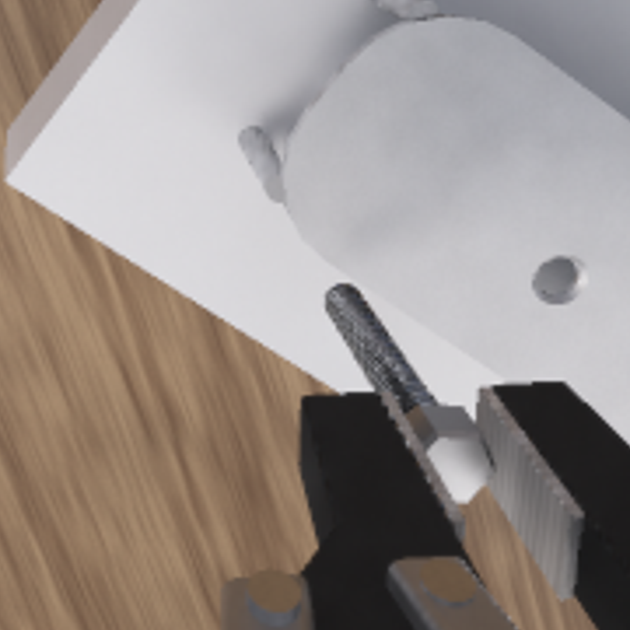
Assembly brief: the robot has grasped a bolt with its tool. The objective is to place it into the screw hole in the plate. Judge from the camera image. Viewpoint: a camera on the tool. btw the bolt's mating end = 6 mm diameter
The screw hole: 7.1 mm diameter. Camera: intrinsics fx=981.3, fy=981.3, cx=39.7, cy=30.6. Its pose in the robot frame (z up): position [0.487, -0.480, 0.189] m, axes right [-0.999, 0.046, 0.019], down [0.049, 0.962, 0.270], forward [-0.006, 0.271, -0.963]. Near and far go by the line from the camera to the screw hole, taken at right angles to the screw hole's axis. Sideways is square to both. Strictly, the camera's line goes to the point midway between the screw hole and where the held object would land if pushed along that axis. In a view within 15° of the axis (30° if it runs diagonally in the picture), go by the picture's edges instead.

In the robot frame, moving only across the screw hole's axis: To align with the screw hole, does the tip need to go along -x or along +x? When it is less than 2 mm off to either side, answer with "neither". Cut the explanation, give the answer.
-x
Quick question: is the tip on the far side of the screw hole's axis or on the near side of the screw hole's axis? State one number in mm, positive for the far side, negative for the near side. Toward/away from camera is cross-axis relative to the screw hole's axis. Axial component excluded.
-28
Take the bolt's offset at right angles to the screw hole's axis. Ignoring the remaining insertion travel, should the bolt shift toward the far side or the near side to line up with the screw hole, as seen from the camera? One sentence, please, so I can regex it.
It should shift toward the far side.
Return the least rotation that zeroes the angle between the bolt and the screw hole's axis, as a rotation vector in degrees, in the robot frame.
[-2, 1, 0]
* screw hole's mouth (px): (560,280)
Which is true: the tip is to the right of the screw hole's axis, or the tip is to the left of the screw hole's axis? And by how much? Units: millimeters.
left, 28 mm
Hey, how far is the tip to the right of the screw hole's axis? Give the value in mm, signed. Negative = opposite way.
-28
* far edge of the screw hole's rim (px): (571,294)
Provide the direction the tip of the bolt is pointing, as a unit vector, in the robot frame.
[0.01, 0.03, -1.00]
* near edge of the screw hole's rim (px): (548,265)
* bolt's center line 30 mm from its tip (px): (423,424)
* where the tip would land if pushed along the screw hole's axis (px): (319,261)
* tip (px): (342,299)
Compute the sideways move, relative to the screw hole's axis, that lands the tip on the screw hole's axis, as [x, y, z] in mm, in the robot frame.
[-39.5, 5.5, 0.0]
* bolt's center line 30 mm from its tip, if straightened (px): (420,432)
